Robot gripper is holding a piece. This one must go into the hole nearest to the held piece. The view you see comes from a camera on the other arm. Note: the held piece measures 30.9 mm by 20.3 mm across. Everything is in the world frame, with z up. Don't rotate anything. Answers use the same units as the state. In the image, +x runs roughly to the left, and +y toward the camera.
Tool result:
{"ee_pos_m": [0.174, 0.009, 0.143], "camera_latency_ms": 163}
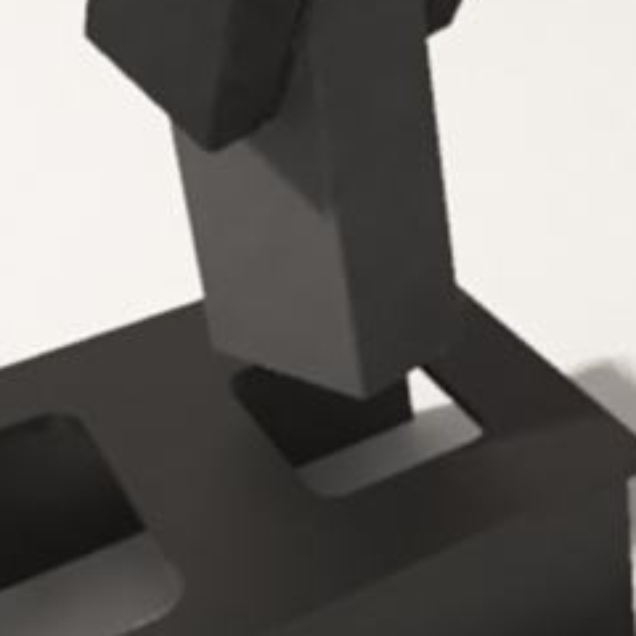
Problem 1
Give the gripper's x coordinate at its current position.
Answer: 0.174
